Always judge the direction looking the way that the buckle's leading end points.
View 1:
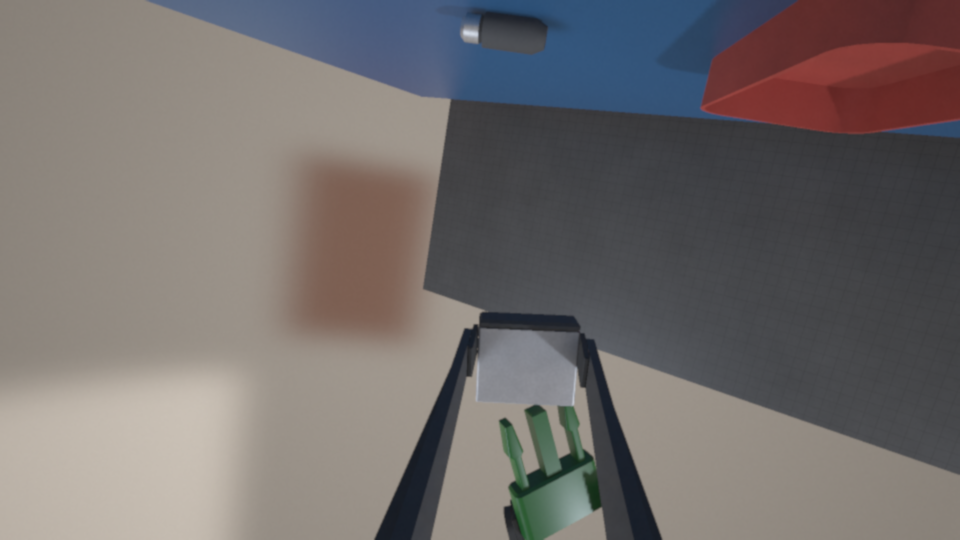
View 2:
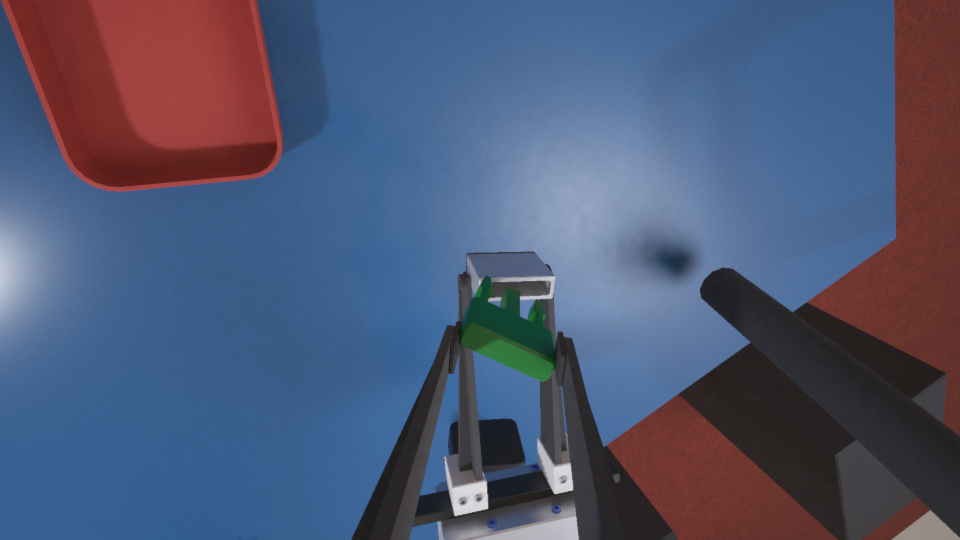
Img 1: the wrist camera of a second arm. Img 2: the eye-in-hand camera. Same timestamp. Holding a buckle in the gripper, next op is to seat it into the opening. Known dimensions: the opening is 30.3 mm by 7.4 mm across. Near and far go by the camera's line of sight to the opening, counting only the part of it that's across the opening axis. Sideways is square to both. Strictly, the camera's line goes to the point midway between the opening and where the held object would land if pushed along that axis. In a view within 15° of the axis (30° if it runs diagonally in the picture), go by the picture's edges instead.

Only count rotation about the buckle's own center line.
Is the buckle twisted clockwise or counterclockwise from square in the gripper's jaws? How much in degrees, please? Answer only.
21° clockwise

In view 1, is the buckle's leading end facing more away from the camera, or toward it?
toward

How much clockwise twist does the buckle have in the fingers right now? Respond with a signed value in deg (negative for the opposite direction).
+21
